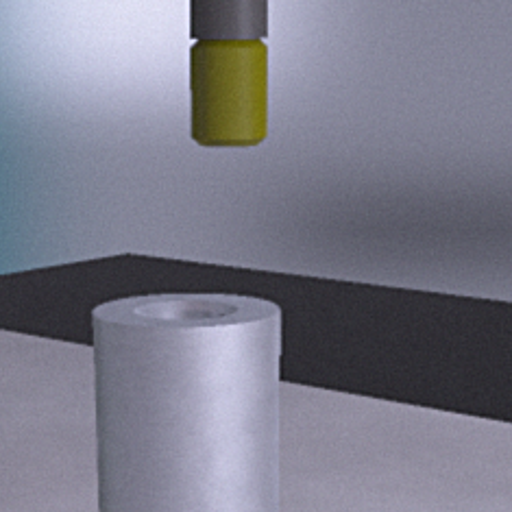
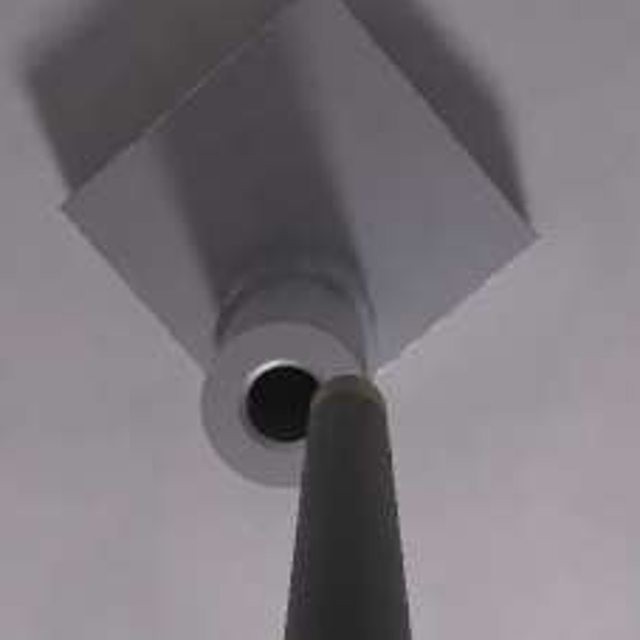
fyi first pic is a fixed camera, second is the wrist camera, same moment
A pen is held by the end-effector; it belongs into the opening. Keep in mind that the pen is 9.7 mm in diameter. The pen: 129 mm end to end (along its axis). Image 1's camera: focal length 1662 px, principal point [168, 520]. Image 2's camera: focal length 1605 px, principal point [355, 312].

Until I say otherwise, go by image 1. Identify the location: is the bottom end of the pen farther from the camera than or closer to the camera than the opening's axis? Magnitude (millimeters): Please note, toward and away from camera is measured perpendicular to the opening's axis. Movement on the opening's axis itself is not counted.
farther, 7.5 mm
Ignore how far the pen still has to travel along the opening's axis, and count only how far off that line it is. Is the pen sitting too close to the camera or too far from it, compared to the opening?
Too far
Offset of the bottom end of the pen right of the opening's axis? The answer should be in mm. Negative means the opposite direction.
5.6
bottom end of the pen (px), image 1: [229, 144]
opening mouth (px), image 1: [186, 309]
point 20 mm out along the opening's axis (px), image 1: [184, 147]
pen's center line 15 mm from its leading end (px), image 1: [228, 20]
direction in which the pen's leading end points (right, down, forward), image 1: [0.02, 0.95, 0.30]
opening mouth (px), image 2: [285, 405]
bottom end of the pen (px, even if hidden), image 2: [347, 411]
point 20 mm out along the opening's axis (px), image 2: [279, 439]
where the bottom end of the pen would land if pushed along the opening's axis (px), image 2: [347, 380]
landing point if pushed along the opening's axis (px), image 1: [229, 298]
